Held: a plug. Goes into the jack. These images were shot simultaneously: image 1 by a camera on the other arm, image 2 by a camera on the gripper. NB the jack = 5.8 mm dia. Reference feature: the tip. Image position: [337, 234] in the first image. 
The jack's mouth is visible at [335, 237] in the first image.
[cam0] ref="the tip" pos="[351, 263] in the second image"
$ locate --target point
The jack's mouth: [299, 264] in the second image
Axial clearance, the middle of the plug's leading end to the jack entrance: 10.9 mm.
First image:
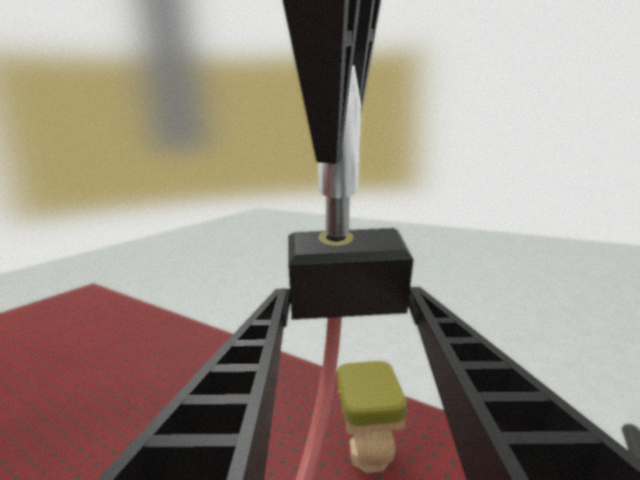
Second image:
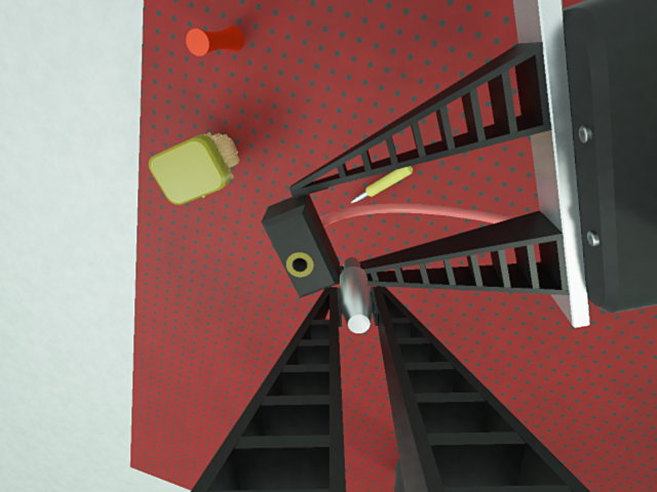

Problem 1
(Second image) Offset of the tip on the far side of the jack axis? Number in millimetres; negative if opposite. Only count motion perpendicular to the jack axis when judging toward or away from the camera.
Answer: -6.1
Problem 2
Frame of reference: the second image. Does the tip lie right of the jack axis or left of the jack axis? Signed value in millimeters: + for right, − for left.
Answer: 18.2
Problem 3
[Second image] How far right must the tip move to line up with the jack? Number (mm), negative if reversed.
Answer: -18.2
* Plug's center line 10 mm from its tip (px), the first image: [337, 194]
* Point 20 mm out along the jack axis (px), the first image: [336, 170]
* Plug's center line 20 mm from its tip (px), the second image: [355, 293]
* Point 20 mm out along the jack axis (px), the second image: [295, 291]
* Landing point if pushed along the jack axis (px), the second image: [350, 250]
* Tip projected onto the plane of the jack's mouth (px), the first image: [337, 274]
